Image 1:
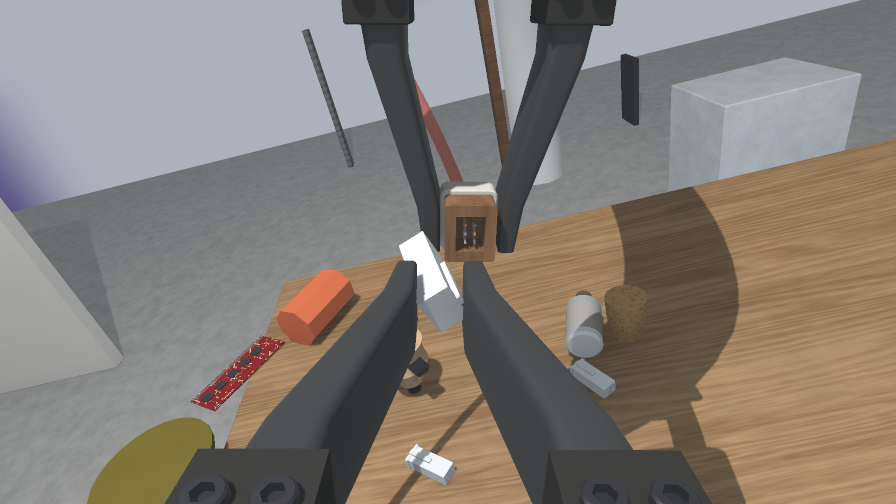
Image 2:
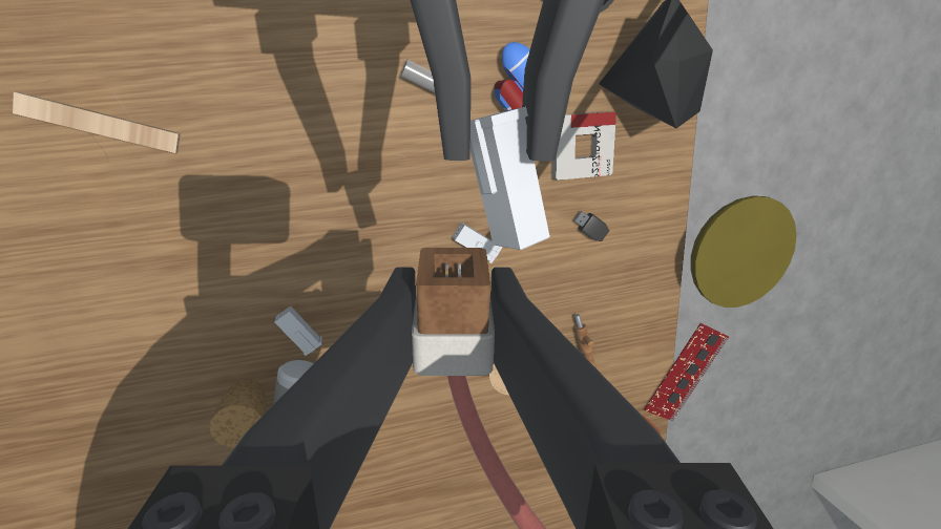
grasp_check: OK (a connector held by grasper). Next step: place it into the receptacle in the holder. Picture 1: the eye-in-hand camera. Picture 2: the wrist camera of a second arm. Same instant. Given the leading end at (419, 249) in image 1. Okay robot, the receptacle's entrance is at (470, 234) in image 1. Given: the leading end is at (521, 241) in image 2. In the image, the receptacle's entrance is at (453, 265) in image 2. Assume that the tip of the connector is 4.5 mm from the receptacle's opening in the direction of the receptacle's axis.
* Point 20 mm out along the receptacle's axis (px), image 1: (474, 260)
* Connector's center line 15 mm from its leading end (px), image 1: (431, 278)
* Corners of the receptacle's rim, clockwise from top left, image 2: (434, 254), (472, 254), (474, 277), (432, 277)
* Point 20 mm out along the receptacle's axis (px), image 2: (453, 182)
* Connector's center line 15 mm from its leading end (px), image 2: (506, 179)
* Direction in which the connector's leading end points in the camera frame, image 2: [0.25, 0.92, 0.29]
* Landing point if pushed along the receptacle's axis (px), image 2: (519, 258)
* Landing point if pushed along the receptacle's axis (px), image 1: (420, 244)
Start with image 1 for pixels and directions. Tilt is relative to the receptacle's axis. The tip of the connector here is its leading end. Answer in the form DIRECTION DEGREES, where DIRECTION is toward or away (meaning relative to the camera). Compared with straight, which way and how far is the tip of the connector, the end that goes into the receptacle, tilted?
toward 11.5
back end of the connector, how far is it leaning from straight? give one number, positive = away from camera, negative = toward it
+11.5°
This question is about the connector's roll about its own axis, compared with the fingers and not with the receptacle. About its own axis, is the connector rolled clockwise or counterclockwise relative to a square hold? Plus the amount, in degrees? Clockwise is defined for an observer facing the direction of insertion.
29.2° counterclockwise
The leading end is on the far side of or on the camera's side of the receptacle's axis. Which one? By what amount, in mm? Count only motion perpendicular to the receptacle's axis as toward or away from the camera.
3 mm to the far side
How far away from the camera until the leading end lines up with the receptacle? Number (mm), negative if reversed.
-3
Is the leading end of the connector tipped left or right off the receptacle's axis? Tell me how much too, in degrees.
14.4° left
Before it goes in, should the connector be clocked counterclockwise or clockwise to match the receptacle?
clockwise
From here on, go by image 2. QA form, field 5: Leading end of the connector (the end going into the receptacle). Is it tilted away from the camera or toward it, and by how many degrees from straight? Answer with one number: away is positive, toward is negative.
-9.9°
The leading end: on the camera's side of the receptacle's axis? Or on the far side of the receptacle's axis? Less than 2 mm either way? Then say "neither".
Far side
